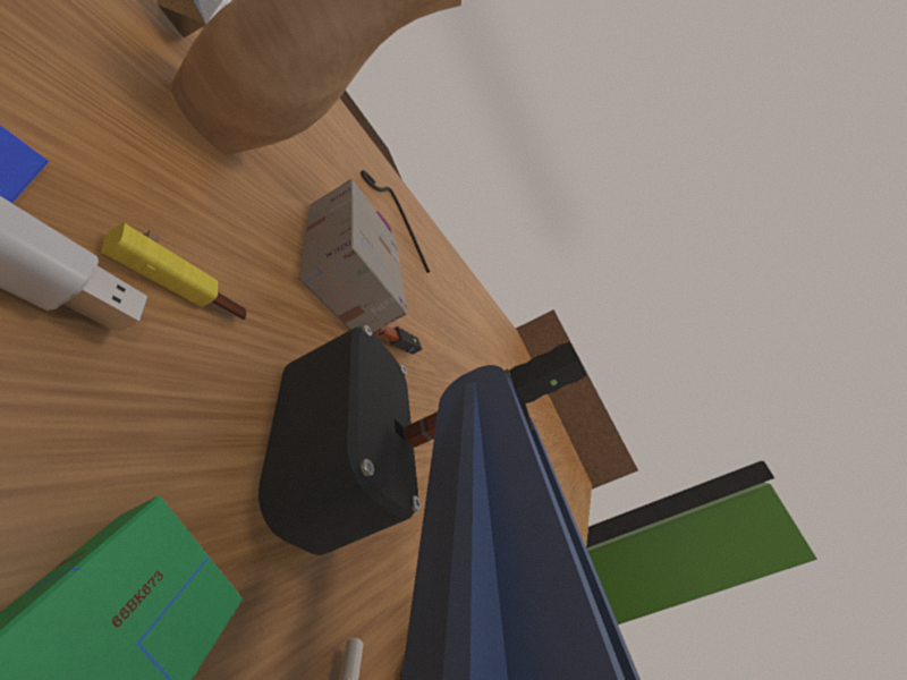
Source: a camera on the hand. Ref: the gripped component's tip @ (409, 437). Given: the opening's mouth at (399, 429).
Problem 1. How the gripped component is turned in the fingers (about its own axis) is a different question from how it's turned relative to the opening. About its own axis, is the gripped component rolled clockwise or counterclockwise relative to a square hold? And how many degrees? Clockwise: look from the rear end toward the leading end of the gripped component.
Can't tell exactly from this view: probably between 5° counterclockwise and 37° counterclockwise. A closer look or another angle would help.

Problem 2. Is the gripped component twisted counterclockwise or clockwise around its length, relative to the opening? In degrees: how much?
Can't tell exactly from this view: somewhere between 10° clockwise and 23° counterclockwise. A closer look or another angle would help.

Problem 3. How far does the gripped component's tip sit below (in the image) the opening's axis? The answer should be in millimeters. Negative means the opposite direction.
3.7
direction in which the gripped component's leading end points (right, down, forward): [-0.88, 0.44, 0.19]
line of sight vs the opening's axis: 67°
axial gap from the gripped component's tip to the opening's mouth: 1.6 mm
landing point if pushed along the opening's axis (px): (405, 439)
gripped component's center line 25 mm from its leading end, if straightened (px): (477, 405)
